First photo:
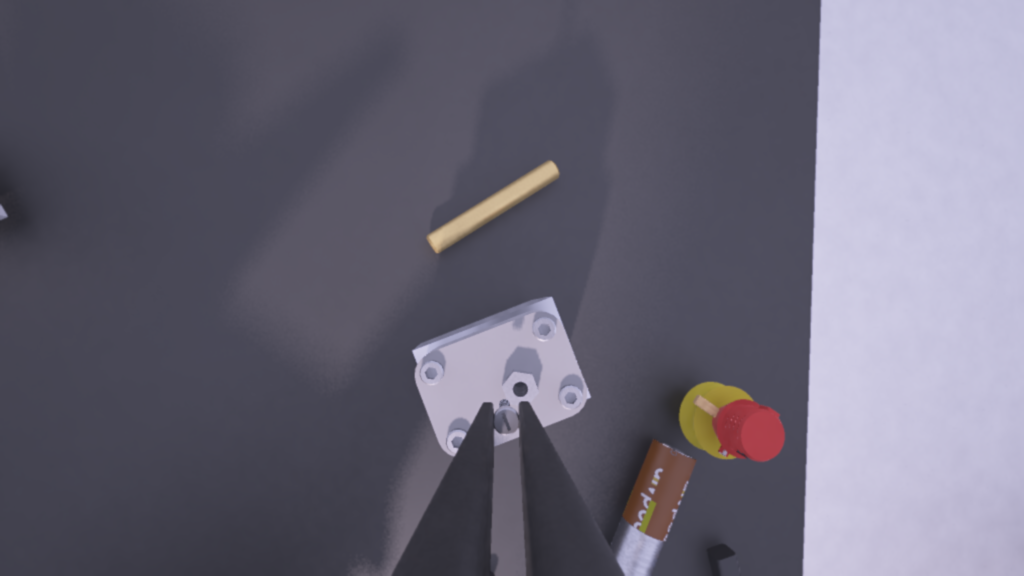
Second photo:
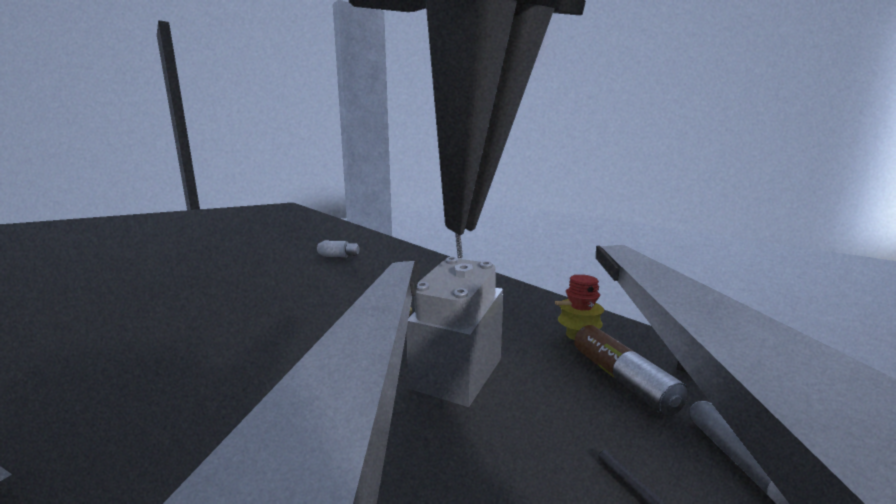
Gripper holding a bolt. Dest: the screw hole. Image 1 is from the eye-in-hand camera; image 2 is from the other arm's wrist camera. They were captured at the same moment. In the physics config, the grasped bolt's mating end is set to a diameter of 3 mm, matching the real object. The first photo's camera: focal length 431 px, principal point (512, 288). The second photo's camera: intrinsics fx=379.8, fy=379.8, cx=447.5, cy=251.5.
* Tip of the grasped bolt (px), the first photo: (504, 404)
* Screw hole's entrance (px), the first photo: (520, 389)
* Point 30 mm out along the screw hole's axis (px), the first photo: (525, 420)
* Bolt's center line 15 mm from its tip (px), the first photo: (505, 415)
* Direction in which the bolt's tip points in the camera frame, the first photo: [-0.04, 0.11, 0.99]
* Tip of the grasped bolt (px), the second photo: (460, 257)
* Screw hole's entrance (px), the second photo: (463, 267)
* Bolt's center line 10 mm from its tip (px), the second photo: (458, 238)
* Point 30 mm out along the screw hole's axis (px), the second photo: (461, 212)
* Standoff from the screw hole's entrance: 7.6 mm
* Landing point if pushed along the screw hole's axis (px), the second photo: (460, 271)
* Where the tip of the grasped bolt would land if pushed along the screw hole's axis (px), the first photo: (504, 397)
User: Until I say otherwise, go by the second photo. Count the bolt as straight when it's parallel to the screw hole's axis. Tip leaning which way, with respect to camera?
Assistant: Toward the camera.
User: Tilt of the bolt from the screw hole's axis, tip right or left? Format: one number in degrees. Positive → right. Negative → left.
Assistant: 3
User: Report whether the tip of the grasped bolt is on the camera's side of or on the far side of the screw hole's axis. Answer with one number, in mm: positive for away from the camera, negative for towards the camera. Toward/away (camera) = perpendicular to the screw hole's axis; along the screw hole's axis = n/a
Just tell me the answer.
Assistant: -4.8
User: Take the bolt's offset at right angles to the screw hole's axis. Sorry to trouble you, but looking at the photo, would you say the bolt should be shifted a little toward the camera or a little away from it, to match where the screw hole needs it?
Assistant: away
